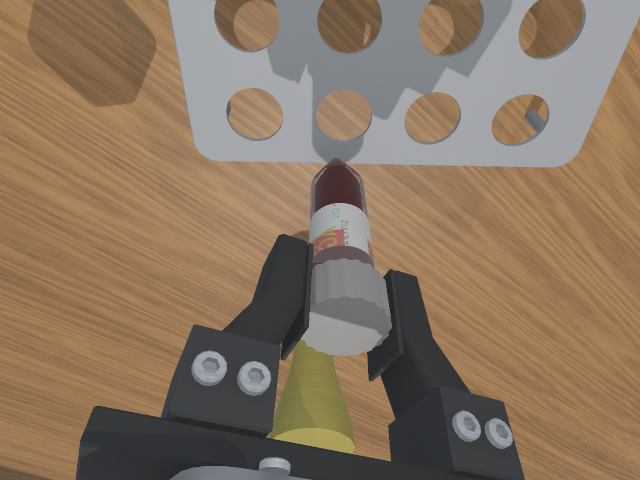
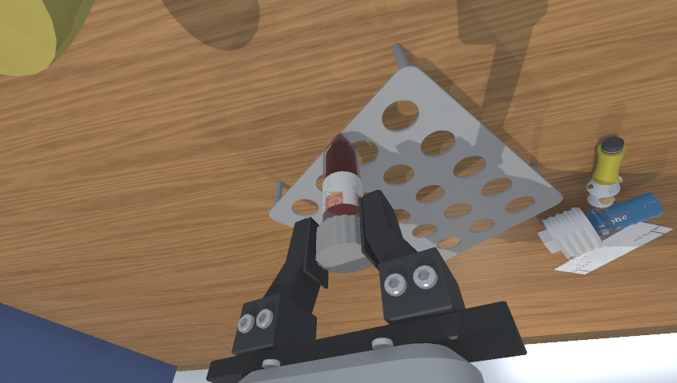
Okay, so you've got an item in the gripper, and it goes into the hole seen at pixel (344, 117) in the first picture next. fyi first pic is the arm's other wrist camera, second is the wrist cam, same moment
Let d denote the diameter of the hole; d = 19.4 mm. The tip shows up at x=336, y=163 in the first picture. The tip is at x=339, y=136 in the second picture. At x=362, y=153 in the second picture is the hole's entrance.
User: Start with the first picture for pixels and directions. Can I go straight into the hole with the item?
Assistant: No. Shift the item 3.9 mm right and 17.7 mm to the near side. Then slide it straight in.
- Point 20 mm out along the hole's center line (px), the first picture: x=346, y=146
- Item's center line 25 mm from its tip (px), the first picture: x=338, y=202
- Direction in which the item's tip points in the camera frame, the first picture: [-0.01, -0.65, 0.76]
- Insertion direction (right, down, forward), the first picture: [-0.01, -0.65, 0.76]
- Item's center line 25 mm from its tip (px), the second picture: x=341, y=167
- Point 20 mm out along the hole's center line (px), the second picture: x=365, y=177
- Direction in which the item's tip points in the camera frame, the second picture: [-0.02, -0.74, 0.67]
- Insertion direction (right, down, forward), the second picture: [-0.02, -0.74, 0.67]
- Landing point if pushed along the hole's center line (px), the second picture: x=339, y=136
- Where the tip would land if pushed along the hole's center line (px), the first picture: x=336, y=163
